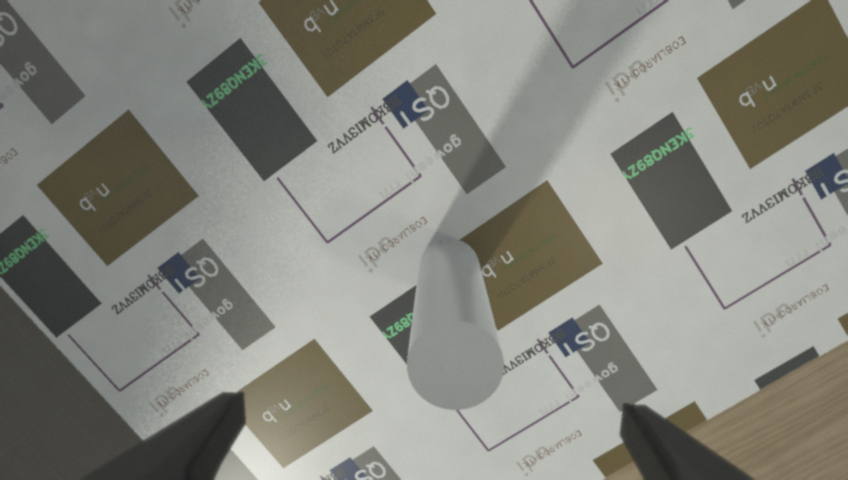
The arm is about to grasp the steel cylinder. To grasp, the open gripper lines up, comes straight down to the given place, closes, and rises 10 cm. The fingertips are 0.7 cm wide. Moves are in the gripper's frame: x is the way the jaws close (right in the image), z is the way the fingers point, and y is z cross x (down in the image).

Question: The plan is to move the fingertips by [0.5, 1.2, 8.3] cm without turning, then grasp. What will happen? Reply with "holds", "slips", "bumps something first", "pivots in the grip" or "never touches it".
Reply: slips

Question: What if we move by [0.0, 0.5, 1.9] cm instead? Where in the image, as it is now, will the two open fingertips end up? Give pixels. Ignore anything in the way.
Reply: [275, 383] and [591, 392]
